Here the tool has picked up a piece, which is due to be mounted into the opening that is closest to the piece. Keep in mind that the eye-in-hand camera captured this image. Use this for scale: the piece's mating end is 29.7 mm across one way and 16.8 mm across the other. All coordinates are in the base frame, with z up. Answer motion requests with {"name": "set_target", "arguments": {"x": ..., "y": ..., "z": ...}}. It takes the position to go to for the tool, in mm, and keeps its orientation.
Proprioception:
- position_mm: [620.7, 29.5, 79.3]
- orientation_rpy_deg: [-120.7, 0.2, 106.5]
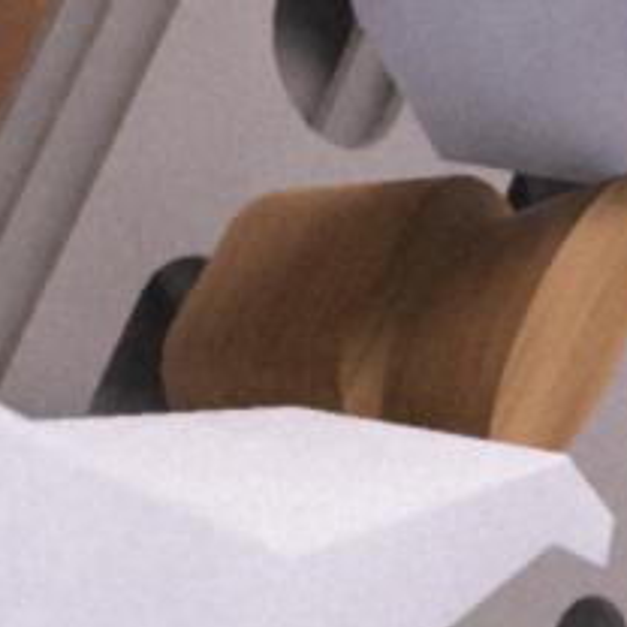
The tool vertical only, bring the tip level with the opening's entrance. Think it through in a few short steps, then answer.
Now at [620.7, 29.5, 79.3]
Move by [0.0, 0.0, -13.6]
x: 620.7 + 0.0 = 620.7
y: 29.5 + 0.0 = 29.5
z: 79.3 - 13.6 = 65.7
=> {"name": "set_target", "arguments": {"x": 620.7, "y": 29.5, "z": 65.7}}
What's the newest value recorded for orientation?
[-120.7, 0.2, 106.5]
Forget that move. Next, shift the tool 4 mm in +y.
{"name": "set_target", "arguments": {"x": 620.7, "y": 33.5, "z": 79.3}}
